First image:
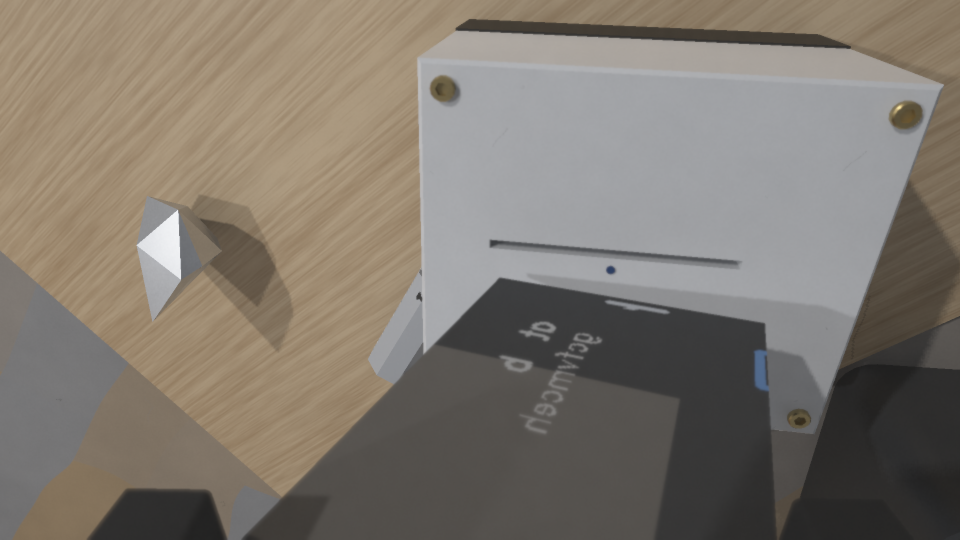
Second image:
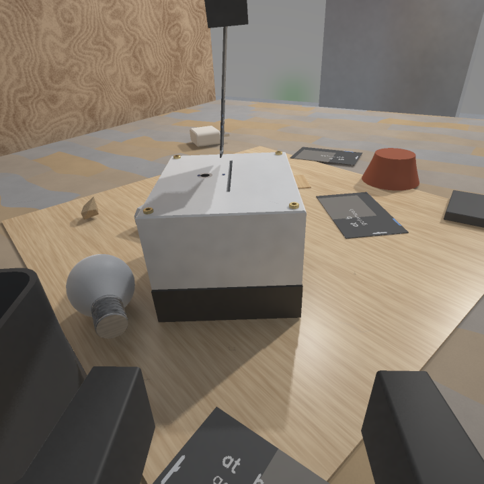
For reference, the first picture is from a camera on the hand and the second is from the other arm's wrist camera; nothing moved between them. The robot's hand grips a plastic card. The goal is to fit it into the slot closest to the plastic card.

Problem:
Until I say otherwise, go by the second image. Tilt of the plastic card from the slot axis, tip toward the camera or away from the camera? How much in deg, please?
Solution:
toward, 14°
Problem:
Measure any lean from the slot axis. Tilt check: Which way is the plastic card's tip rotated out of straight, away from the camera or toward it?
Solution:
The tip is rotated 14° toward the camera.
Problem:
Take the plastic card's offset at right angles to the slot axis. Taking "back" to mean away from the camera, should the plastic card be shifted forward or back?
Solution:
back
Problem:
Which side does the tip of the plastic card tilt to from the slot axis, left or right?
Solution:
left
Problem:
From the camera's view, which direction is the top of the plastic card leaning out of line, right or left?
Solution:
Right
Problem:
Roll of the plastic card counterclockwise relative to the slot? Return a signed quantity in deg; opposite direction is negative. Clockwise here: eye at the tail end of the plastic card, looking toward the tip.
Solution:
2
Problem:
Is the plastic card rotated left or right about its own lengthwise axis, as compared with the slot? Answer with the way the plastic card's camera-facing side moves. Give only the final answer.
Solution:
right
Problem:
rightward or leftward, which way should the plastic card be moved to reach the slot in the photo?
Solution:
rightward
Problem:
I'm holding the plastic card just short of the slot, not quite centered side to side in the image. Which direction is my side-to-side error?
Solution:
Leftward.
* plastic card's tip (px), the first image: (622,300)
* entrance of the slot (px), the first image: (612,254)
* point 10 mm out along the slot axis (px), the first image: (614,275)
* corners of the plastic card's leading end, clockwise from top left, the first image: (505,277), (757,321), (756,325), (505,281)
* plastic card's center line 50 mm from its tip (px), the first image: (557,441)
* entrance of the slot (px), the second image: (229,174)
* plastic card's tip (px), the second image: (221,155)
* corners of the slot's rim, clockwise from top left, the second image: (229,160), (232,160), (229,191), (226,191)
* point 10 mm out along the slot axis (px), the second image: (228,158)
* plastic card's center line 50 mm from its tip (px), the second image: (224,62)
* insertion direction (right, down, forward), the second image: [0.04, 0.85, 0.53]
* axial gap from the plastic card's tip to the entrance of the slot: 13.1 mm
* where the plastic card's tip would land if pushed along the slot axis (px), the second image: (223,175)
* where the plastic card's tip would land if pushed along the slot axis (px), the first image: (619,270)
